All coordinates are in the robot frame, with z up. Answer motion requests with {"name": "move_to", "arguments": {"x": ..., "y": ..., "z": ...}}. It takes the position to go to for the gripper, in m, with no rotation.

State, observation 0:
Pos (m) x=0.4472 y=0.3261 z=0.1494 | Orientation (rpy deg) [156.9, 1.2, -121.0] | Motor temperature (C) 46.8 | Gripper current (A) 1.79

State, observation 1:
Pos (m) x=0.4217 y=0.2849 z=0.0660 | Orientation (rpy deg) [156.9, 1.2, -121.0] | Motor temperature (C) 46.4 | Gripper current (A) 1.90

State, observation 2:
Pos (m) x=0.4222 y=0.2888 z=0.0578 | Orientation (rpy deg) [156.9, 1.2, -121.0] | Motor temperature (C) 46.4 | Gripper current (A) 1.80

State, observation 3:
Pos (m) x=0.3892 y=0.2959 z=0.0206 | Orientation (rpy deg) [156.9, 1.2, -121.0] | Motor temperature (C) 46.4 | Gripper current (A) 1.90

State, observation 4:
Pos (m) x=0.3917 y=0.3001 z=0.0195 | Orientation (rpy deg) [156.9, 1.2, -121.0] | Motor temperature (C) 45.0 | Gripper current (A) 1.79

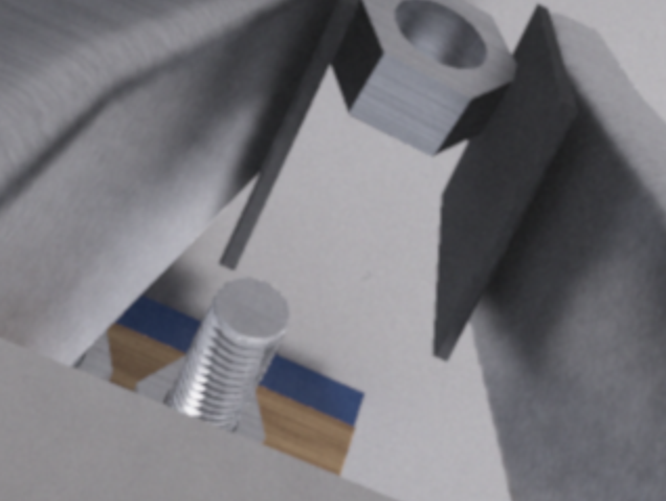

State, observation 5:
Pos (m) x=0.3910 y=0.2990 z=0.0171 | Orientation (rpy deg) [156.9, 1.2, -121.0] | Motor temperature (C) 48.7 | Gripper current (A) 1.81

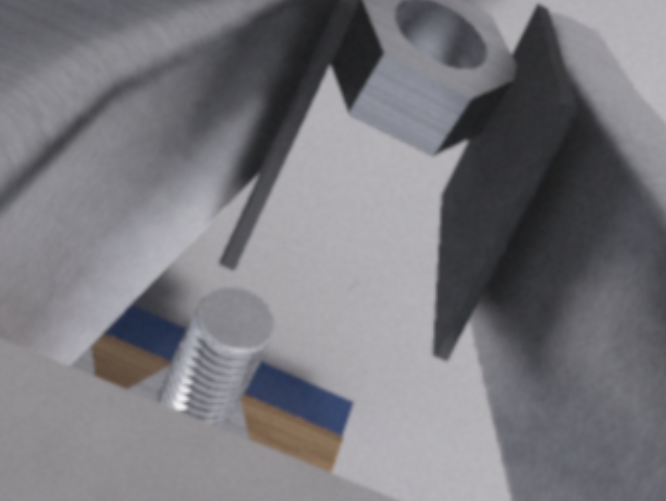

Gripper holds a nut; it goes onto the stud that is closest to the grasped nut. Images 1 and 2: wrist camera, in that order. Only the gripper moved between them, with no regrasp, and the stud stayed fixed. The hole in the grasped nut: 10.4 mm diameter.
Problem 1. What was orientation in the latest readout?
[156.9, 1.2, -121.0]

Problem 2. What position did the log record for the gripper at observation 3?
x=0.3892 y=0.2959 z=0.0206

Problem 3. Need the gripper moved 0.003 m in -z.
{"name": "move_to", "arguments": {"x": 0.3910, "y": 0.2990, "z": 0.0141}}
